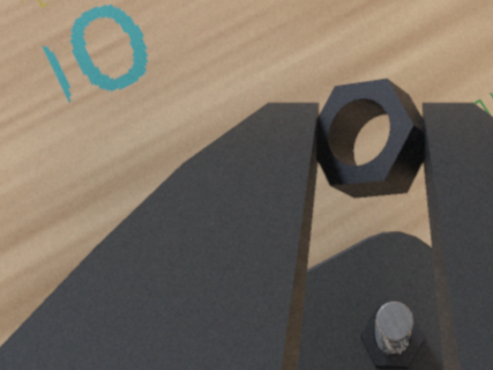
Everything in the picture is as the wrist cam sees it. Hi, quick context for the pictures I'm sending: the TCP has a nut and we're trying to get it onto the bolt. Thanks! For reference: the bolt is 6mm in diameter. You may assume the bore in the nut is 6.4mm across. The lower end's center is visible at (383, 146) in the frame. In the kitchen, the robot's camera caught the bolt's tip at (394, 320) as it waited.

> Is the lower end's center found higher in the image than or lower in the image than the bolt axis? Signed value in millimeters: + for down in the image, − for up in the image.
-4
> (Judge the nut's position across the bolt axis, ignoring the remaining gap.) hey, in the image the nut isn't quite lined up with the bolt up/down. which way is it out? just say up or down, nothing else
up
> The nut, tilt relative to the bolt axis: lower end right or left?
Right
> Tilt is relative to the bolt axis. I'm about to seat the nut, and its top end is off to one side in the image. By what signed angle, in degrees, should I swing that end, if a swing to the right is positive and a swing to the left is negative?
27°
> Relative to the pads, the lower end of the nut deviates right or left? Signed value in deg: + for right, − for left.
27
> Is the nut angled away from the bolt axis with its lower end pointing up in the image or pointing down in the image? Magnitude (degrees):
0°
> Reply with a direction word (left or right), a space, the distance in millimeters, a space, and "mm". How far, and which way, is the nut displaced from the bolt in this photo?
left 3 mm
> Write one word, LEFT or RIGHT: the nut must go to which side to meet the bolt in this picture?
RIGHT
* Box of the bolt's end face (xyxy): [376, 301, 412, 339]
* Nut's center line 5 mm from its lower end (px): (359, 131)
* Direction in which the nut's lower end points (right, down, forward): [0.46, 0.41, 0.79]
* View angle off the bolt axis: 9°
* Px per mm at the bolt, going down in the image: 6.6
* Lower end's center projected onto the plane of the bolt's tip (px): (378, 297)
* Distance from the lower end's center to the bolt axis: 4 mm
